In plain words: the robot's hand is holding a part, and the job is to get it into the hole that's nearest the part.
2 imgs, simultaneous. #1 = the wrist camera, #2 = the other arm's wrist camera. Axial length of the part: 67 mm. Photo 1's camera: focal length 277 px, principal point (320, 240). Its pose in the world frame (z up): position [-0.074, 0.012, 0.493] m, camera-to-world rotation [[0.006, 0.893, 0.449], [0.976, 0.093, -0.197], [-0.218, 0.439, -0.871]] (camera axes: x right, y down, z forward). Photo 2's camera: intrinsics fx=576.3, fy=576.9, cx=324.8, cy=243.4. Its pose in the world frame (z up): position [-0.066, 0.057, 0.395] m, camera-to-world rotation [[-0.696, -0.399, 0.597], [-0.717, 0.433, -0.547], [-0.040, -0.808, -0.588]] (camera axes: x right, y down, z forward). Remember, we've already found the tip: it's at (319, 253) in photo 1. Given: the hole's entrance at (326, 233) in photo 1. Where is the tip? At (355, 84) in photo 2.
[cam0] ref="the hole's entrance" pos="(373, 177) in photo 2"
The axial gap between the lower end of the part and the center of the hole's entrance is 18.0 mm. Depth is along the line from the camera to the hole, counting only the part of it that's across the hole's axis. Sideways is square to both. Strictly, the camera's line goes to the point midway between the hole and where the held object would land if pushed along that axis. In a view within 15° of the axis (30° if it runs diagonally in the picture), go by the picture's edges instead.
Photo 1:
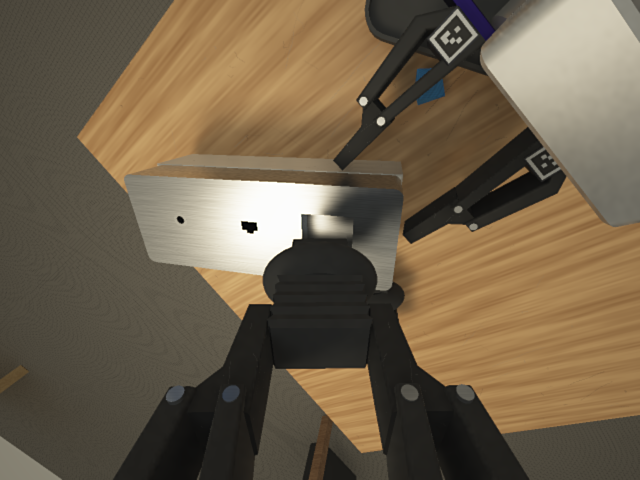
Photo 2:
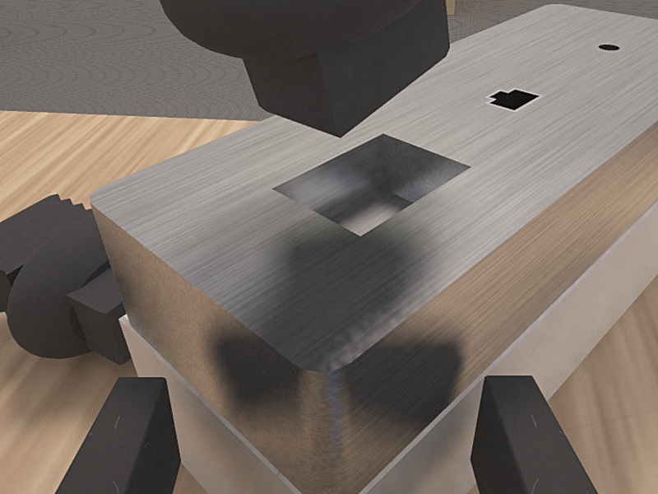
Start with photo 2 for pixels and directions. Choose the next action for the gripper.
Swing the part's back end 11° right and 8° away from the camera, pivoting on its tip. Shift the part 3.5 mm right and 3.7 mm towards the camera. Then push it straight in.
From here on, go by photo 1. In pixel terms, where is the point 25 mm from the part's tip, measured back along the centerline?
(319, 279)
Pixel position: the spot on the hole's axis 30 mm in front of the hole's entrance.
(315, 256)
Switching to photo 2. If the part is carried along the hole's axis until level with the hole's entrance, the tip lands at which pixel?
(356, 168)
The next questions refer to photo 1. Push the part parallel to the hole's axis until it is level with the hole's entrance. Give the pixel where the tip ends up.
(325, 240)
